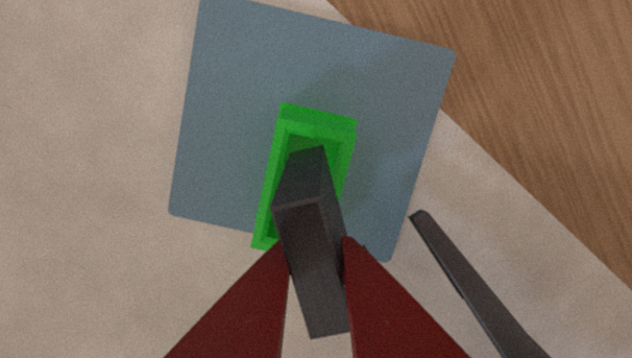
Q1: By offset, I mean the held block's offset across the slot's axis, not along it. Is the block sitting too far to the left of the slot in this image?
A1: No
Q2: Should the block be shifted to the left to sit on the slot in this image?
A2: Yes
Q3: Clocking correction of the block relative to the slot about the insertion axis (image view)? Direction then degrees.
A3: CW 28 deg
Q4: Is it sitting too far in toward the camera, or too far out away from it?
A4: Too far in toward the camera
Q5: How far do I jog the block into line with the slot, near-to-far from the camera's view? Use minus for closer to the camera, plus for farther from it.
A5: +3 mm
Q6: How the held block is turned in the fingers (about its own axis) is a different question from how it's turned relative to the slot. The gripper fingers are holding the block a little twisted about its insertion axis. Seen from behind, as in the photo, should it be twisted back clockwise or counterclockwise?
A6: Clockwise
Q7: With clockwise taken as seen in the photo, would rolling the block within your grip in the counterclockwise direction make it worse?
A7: Yes
